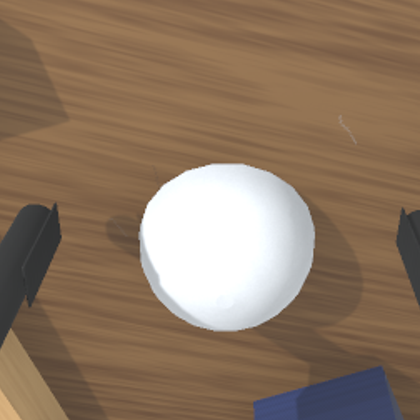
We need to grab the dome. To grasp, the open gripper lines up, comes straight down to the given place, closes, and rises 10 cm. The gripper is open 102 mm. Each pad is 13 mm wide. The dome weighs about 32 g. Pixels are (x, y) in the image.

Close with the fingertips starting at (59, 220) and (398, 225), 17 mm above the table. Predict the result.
It slips out of the fingers as they lift.
